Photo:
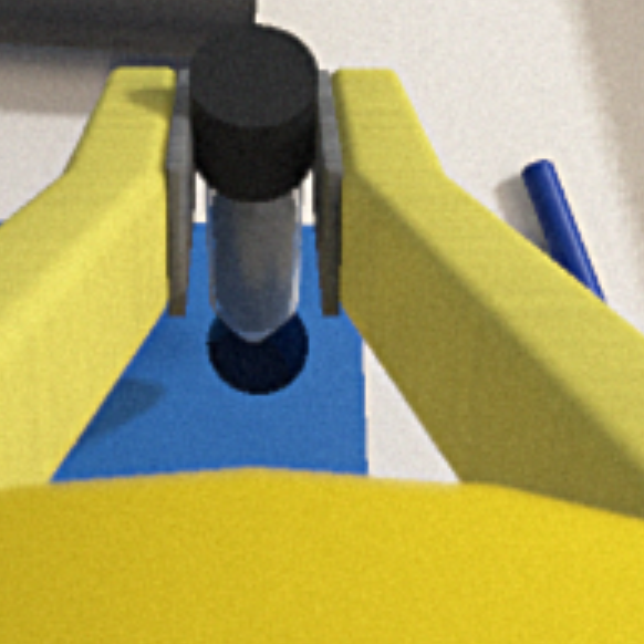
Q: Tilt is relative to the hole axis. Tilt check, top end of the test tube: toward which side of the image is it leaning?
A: Left
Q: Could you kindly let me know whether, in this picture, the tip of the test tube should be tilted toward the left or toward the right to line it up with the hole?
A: The tip should be tilted toward the left.
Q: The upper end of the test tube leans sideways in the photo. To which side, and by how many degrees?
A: Left, 5°
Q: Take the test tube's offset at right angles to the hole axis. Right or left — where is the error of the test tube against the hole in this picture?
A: Left
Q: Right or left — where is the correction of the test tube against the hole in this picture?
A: Right
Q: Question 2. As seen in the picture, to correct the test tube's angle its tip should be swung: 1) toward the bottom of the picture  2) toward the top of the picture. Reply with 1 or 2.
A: 2
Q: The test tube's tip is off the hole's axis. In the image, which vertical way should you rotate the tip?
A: Up
